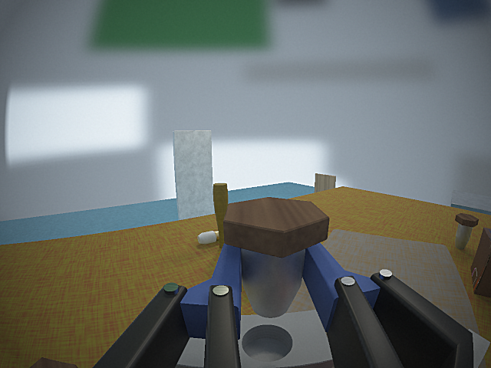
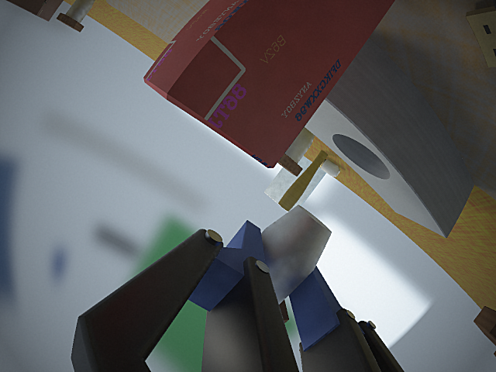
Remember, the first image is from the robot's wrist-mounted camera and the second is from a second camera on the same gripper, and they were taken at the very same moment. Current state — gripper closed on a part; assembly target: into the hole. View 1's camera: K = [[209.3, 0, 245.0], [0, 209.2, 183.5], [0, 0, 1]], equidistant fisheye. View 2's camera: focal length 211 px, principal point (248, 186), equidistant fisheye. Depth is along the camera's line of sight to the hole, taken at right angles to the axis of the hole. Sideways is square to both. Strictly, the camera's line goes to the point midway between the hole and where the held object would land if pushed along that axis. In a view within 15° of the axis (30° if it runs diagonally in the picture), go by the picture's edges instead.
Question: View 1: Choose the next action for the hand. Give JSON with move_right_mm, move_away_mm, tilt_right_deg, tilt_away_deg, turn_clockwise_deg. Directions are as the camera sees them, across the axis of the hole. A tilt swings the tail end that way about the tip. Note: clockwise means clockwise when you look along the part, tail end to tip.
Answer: {"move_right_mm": -0.2, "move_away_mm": -0.3, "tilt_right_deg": 0, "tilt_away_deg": 0, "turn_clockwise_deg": 0}
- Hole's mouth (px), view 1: (267, 342)
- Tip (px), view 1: (270, 305)
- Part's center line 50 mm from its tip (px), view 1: (274, 215)
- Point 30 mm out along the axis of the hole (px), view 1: (269, 309)
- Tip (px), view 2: (315, 218)
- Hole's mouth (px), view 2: (360, 157)
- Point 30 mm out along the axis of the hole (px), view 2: (319, 213)
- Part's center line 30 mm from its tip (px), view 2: (271, 269)
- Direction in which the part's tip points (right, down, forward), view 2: [0.59, -0.79, -0.14]
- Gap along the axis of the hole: 32.9 mm
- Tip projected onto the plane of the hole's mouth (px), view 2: (360, 157)
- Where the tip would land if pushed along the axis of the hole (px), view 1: (267, 341)
